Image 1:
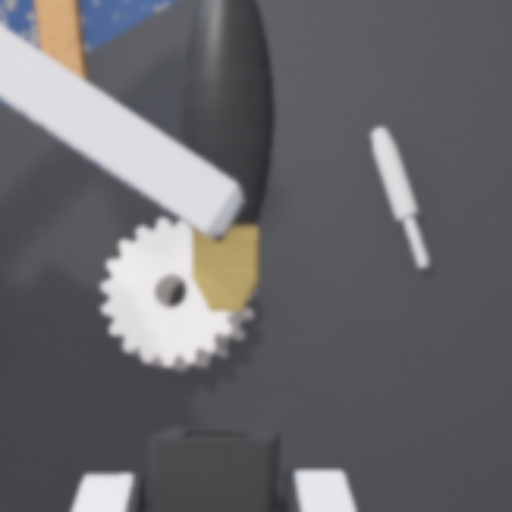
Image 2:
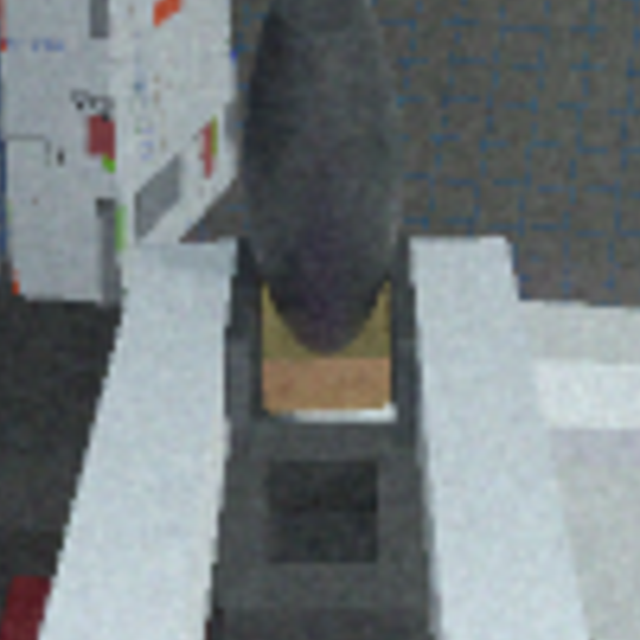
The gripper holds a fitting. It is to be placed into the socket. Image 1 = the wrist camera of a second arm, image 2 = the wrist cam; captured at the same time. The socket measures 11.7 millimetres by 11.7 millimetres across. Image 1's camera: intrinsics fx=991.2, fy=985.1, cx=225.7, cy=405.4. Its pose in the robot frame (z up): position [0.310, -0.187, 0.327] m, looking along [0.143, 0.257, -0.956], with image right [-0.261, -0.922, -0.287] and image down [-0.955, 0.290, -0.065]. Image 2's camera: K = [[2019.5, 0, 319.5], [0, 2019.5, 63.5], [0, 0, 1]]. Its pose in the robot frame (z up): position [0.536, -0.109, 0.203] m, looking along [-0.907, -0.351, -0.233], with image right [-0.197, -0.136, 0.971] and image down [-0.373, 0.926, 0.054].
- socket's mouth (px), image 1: (217, 434)
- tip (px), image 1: (225, 312)
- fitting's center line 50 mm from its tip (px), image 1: (227, 23)
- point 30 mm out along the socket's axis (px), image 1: (218, 266)
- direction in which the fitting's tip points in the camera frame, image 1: [-0.01, 1.00, 0.08]
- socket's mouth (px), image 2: (320, 510)
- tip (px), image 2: (325, 389)
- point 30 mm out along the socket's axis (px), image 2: (313, 358)
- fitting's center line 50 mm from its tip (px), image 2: (321, 50)
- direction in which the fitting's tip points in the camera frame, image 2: [0.01, 0.63, 0.77]
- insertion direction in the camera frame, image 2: [0.02, 0.63, 0.77]
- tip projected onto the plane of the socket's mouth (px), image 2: (329, 497)
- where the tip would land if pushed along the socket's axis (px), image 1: (224, 434)
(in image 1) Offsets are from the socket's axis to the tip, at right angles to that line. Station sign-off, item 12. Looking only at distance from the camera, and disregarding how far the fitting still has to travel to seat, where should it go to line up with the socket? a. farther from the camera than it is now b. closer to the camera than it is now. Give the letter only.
a
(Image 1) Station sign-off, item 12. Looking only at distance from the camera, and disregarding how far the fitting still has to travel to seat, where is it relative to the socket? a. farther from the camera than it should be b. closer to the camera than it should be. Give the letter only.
b
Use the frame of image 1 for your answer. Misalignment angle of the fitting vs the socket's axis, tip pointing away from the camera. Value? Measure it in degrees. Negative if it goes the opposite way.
1
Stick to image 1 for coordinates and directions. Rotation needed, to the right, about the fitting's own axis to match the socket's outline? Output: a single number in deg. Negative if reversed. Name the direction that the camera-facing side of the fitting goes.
-2
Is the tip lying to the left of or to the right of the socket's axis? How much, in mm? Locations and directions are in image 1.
right, 1.4 mm
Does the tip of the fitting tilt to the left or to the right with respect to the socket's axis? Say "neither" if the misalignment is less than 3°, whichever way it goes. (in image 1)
neither
